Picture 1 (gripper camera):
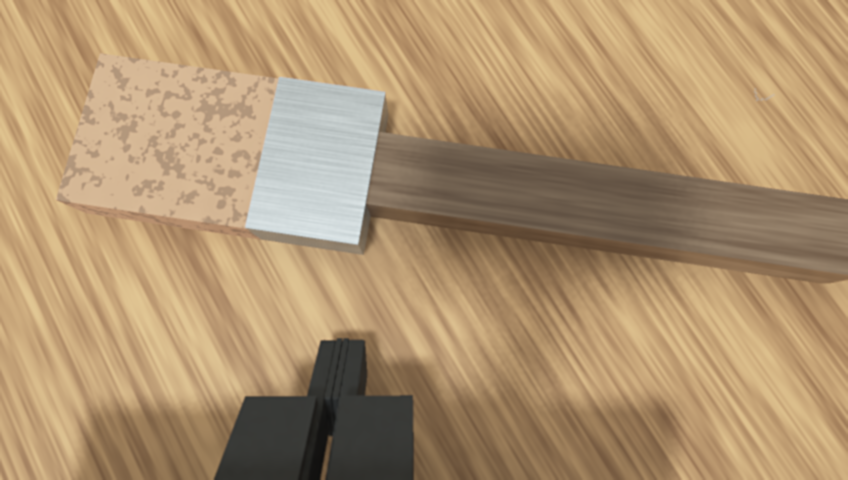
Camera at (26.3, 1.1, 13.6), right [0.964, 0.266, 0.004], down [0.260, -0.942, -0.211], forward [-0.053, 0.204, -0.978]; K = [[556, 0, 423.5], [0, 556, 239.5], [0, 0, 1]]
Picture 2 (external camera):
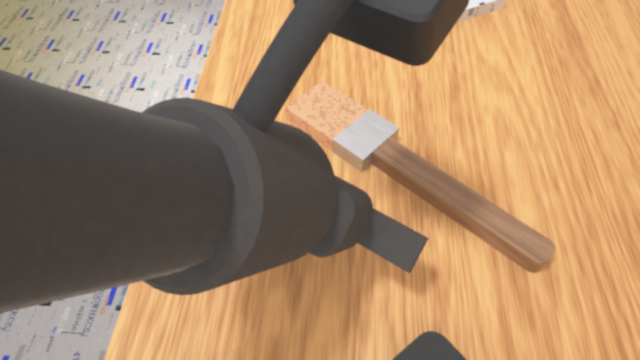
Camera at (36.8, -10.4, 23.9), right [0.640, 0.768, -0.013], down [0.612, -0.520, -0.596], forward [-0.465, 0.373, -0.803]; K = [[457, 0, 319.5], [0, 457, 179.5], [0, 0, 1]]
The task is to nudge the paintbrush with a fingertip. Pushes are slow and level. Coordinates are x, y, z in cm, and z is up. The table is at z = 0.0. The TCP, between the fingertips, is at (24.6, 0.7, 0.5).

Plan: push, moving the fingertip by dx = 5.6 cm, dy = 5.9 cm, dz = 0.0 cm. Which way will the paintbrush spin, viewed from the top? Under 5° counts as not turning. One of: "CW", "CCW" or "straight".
CCW

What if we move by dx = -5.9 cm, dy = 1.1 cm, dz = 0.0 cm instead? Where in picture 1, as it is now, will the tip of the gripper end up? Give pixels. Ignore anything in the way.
(124, 244)

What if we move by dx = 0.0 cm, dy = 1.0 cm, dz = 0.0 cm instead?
(357, 312)

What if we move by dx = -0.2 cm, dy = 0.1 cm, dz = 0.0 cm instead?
(336, 349)

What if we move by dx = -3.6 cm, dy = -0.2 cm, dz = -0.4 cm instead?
(203, 322)
